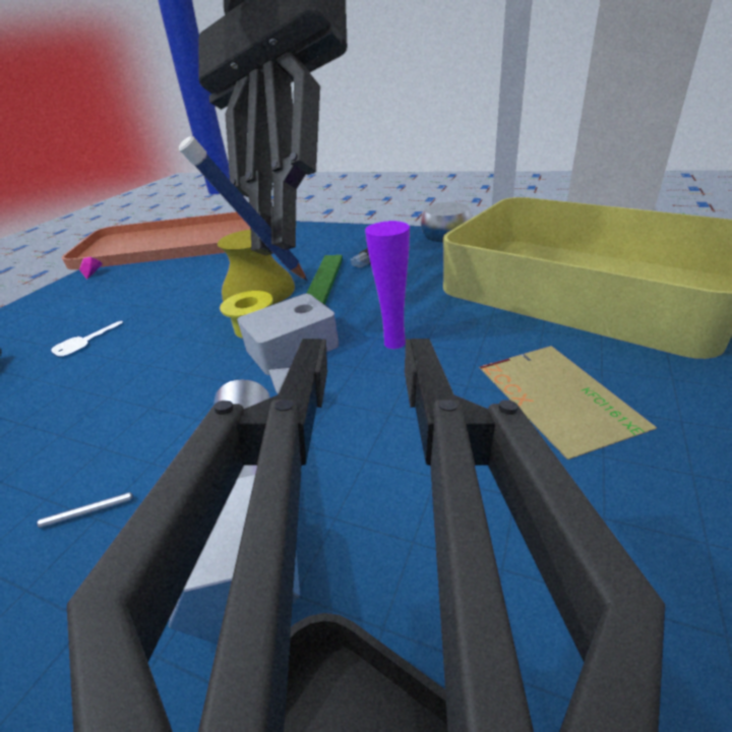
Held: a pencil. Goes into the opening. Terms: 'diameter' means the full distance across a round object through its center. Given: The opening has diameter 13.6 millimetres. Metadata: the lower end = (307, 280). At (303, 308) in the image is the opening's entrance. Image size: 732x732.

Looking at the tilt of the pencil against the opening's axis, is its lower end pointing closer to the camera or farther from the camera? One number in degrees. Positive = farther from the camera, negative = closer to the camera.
+12

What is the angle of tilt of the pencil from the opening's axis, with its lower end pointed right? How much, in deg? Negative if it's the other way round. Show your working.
Lower end at (307, 280)
50 mm back along its center line: (260, 227)
If it were straight, that would be at (293, 207)
The difference has a component of 36.3 px left
At about 1.62 px/mm, that's 36.3 / 1.62 = 22.4 mm
Its rear end leans asin(22.4 / 50) = 27° that way, so its lower end points right
Answer: +27
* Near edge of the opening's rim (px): (304, 312)
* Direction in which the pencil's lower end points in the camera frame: [0.48, 0.52, 0.71]
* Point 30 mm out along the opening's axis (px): (295, 269)
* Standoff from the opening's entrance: 21.0 mm
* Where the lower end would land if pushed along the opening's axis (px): (311, 307)
